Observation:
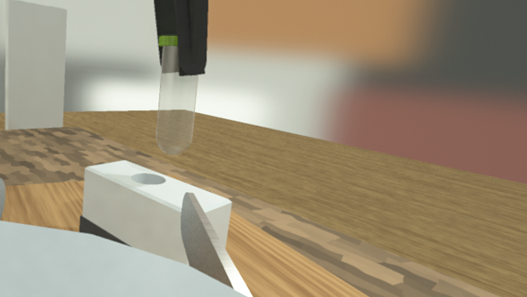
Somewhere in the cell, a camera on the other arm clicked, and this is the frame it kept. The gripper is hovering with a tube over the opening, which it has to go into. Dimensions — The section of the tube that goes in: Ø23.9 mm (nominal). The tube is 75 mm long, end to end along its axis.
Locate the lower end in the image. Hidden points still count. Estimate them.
(172, 154)
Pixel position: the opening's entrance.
(148, 178)
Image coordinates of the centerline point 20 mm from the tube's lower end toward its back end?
(175, 124)
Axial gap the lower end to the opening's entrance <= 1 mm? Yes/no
no
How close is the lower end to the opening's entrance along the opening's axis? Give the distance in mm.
21 mm
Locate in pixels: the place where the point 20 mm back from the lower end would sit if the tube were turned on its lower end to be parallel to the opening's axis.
(175, 124)
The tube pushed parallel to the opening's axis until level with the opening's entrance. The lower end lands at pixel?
(169, 183)
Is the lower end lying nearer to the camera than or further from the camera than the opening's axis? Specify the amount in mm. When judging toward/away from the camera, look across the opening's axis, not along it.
7 mm nearer
